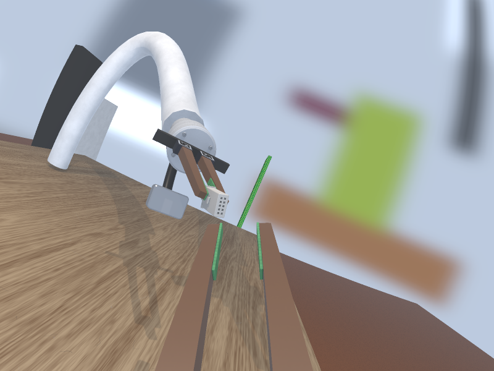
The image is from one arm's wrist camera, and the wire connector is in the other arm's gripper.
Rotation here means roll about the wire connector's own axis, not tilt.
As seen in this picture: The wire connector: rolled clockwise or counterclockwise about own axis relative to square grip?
Counterclockwise
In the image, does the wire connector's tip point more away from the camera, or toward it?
Toward
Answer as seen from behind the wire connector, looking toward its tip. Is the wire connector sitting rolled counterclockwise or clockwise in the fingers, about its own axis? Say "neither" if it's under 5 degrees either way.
Clockwise
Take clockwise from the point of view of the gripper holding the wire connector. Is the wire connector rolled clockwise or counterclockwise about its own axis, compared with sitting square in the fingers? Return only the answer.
Clockwise
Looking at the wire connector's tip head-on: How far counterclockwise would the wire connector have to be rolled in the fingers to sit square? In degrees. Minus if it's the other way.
-13
